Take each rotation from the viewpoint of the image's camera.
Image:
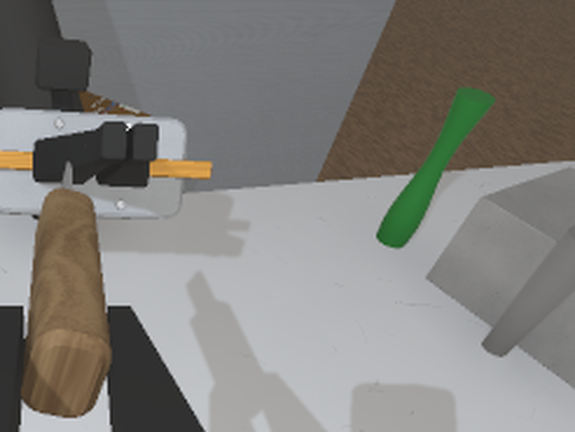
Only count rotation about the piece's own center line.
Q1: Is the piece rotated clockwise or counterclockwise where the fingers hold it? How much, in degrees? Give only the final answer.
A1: Clockwise, 15 degrees
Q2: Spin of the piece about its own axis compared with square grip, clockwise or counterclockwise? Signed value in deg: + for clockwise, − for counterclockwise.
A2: 15
